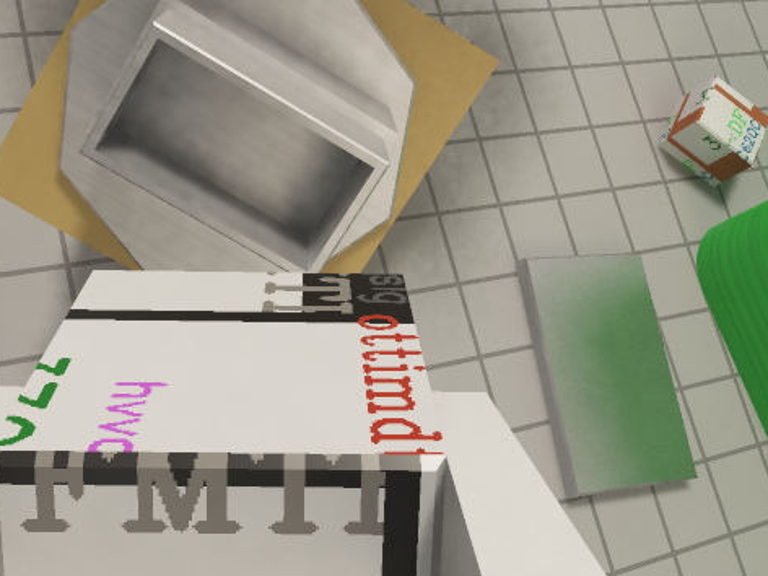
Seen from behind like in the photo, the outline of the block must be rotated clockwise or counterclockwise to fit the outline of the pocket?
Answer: clockwise
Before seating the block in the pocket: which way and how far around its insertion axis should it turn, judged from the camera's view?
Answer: clockwise 30.5°
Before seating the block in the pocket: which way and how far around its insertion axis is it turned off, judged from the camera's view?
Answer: counterclockwise 30.5°
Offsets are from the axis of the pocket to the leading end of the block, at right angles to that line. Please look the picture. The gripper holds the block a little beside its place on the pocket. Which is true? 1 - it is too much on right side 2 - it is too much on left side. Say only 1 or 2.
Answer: 1
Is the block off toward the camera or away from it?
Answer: away
